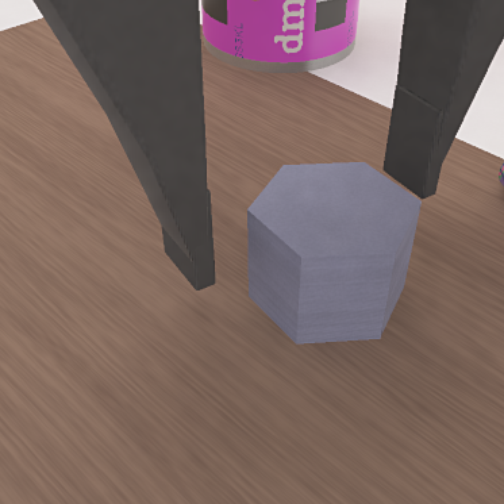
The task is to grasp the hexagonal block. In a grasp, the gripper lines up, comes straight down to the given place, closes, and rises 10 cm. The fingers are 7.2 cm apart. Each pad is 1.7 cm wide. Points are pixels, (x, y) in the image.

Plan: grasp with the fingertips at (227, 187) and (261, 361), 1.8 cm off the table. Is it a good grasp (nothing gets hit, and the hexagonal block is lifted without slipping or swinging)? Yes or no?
No
